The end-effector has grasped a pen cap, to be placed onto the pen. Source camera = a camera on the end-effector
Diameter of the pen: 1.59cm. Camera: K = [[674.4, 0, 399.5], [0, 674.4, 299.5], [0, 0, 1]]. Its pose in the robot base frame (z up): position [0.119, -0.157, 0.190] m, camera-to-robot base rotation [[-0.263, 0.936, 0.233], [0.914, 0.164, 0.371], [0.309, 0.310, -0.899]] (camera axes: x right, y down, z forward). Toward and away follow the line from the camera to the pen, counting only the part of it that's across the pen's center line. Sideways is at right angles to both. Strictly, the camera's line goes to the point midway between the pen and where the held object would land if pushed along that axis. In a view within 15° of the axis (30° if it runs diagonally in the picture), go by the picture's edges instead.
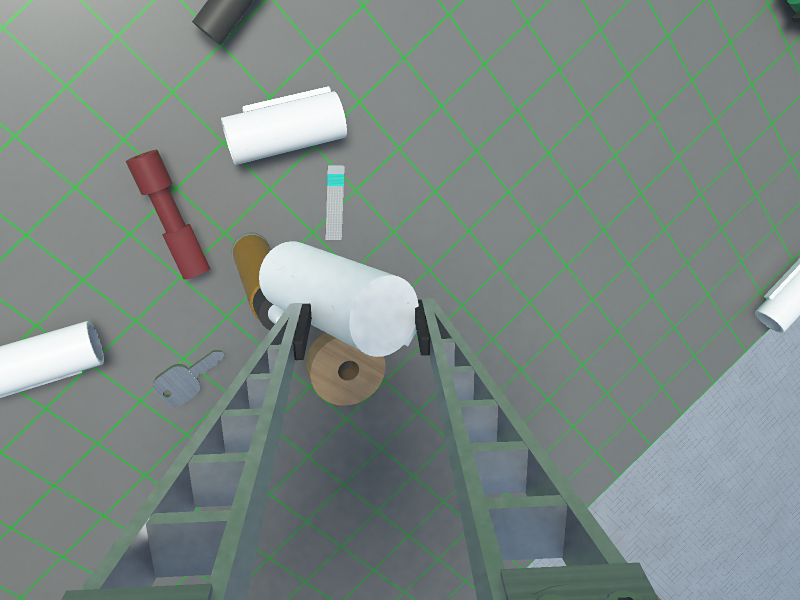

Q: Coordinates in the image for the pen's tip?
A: (282,321)

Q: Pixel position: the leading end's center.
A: (290,274)

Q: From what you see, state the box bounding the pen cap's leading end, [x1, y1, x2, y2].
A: [258, 241, 319, 307]

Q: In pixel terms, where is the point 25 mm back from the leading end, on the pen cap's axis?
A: (331,292)

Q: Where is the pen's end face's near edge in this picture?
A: (279,315)

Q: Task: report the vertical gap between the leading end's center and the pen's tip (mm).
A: 21.3

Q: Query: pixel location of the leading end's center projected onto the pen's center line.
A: (292,343)

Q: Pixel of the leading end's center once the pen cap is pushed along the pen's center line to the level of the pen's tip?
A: (279,257)

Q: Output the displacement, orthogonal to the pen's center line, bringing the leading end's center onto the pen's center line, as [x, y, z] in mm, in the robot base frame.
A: [22.2, 6.0, 0.0]

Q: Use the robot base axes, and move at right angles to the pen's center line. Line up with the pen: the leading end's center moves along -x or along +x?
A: +x

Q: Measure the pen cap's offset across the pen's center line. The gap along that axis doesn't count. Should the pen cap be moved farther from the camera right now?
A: Yes

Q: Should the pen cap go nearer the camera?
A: No

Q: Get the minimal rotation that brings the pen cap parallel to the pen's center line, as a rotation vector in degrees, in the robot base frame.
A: [16, 7, 0]

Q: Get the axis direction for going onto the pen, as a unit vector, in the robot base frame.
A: [0.00, 0.00, -1.00]
